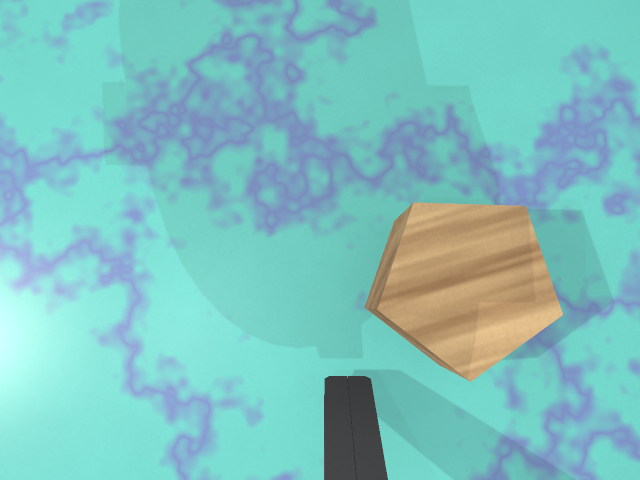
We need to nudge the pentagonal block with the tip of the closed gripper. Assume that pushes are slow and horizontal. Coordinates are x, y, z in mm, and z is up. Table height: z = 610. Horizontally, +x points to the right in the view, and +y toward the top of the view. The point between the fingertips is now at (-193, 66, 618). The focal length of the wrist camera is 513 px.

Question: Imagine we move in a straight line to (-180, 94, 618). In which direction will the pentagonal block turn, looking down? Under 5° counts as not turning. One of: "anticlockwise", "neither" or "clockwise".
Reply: clockwise
